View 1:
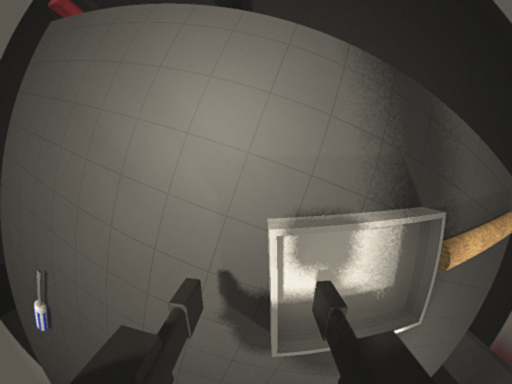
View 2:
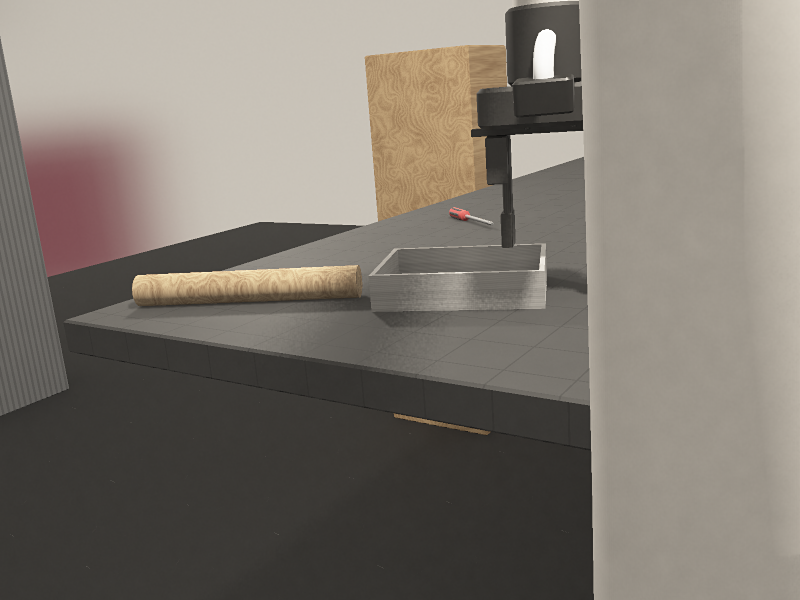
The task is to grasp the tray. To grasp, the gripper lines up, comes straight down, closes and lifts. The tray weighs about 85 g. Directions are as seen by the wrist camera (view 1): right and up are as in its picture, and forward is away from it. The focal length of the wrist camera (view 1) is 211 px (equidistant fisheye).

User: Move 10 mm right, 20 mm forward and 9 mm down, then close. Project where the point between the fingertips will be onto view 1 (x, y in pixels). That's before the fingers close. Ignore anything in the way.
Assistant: (272, 295)

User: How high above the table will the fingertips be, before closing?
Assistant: 23 mm

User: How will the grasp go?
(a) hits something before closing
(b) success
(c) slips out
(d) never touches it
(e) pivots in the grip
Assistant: b

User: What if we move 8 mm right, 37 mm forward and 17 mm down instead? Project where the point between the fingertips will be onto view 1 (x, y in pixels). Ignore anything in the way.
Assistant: (268, 293)

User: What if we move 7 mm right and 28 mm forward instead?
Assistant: (267, 279)

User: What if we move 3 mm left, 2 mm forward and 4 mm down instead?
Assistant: (252, 302)
